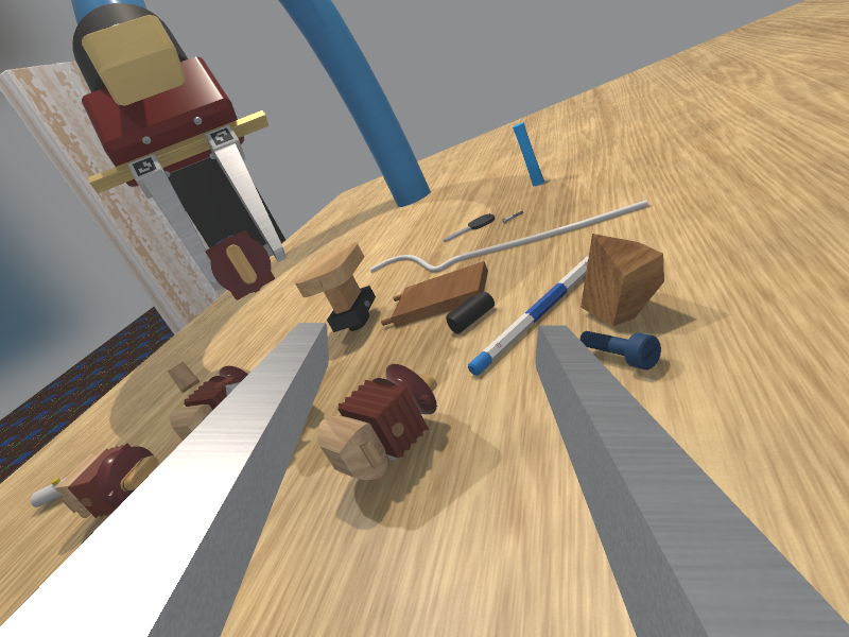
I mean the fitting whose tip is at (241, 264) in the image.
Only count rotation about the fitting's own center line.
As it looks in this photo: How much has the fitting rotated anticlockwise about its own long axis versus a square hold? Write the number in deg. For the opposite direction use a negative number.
4

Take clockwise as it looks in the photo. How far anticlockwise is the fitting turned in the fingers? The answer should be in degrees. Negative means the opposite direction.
4
